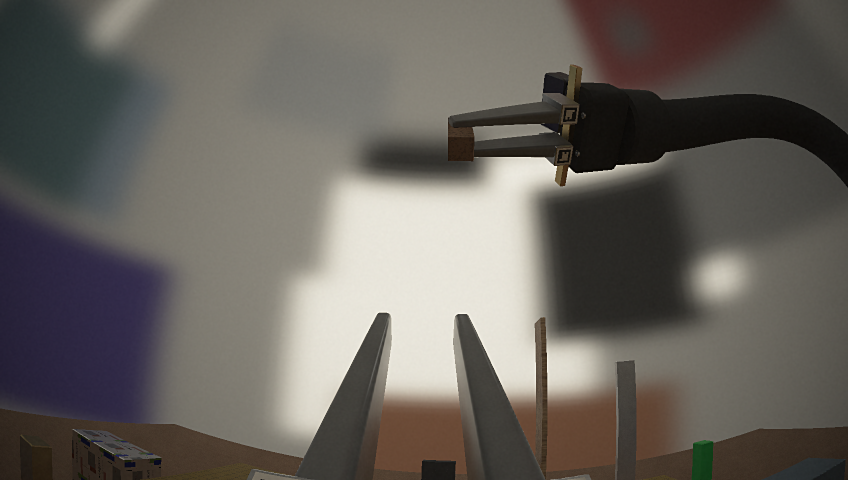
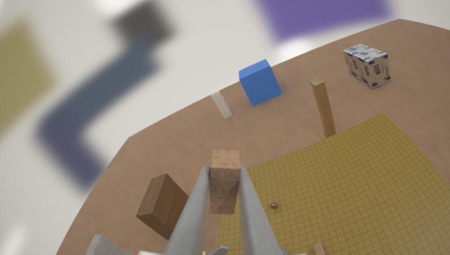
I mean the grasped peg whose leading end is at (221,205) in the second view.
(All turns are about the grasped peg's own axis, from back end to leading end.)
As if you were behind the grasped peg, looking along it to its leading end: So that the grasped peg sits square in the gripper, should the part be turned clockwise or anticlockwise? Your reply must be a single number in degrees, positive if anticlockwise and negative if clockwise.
-1
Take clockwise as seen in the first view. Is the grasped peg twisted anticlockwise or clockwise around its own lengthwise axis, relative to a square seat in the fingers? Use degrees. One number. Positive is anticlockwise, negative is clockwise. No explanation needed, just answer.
-1
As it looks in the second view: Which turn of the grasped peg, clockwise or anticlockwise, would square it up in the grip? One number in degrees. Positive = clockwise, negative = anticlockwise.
1
